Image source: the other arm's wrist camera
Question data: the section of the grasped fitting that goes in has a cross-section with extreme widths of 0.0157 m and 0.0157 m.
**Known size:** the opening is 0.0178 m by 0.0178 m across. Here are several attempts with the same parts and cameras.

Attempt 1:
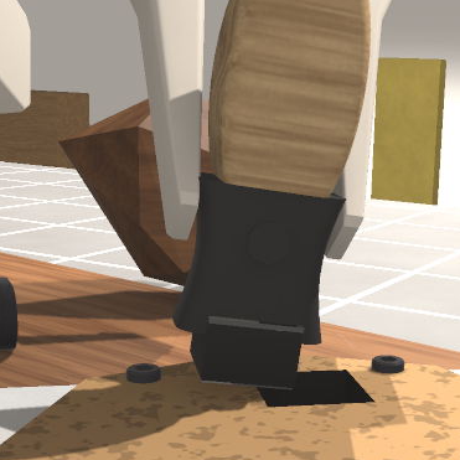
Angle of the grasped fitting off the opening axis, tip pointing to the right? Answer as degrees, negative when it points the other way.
-7
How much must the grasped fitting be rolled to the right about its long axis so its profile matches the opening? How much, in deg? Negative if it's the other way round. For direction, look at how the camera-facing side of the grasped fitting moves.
0
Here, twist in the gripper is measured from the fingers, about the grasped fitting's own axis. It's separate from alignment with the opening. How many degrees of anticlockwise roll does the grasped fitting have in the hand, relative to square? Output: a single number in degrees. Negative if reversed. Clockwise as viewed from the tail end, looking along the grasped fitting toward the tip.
0
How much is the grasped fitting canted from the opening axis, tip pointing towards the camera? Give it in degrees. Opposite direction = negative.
2
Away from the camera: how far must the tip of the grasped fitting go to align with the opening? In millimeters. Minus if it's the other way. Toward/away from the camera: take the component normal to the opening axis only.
-2.3
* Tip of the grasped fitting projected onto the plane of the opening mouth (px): (239, 381)

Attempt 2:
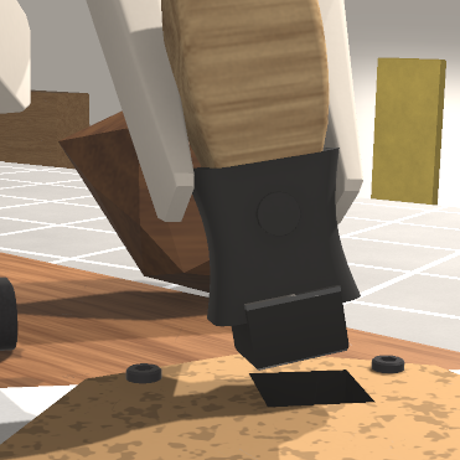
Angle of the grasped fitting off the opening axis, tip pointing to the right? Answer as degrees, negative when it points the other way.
11
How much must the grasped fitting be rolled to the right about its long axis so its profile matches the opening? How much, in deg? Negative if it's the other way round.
-4
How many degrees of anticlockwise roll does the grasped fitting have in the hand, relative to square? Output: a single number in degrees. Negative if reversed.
-5
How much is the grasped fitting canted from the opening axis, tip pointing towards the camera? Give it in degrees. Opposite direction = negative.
2
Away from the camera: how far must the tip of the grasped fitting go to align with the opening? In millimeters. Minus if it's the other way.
0.8
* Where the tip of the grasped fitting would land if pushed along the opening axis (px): (289, 388)

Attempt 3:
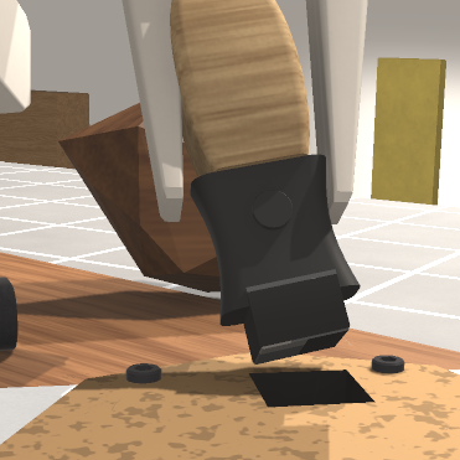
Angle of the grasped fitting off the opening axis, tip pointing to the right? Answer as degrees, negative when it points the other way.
16
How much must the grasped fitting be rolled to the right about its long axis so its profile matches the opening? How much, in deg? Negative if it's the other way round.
3
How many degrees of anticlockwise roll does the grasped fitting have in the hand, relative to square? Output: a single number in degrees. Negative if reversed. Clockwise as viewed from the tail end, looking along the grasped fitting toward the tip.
-3
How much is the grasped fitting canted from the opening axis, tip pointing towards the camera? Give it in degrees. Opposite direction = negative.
25
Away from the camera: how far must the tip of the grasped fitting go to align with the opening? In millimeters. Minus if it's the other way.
-5.9
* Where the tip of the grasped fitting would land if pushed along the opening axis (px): (299, 376)

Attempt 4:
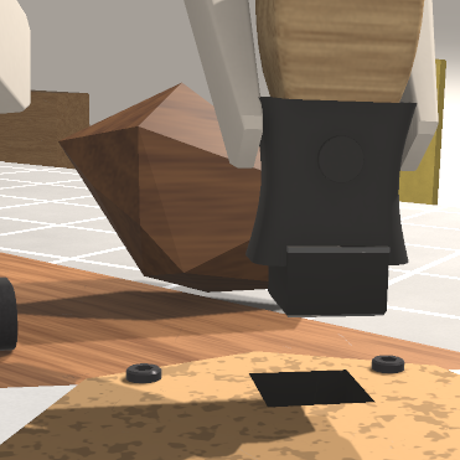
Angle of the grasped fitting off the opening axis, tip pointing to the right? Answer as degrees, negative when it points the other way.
0
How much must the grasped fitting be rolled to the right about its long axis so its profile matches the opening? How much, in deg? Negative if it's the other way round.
1
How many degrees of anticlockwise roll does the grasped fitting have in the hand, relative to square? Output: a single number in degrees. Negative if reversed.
-1
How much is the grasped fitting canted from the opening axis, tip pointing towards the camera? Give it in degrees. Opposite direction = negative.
0
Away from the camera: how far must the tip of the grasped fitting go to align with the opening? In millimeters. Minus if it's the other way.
6.9
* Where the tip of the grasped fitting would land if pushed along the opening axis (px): (321, 401)

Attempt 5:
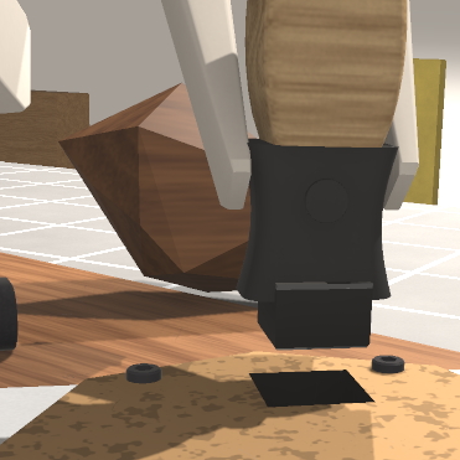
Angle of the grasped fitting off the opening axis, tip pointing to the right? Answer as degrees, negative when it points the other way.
0
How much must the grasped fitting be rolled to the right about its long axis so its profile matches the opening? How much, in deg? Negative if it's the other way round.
0
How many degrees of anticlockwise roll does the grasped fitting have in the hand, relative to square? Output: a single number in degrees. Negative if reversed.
0
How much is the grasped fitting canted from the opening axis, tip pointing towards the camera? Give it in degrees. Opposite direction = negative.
0
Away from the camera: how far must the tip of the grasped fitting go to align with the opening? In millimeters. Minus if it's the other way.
0.0
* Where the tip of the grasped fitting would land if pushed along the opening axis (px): (309, 387)

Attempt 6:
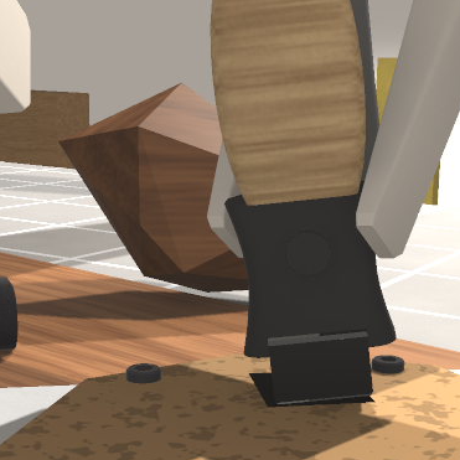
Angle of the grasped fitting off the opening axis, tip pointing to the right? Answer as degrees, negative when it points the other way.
8
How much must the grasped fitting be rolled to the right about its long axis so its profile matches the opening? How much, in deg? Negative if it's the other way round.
15
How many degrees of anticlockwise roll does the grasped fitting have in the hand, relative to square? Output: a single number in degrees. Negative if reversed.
27
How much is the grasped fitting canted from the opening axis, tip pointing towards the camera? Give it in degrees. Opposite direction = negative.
-1
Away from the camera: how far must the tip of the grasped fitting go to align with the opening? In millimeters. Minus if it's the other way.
2.4
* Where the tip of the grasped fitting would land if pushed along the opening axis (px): (324, 392)
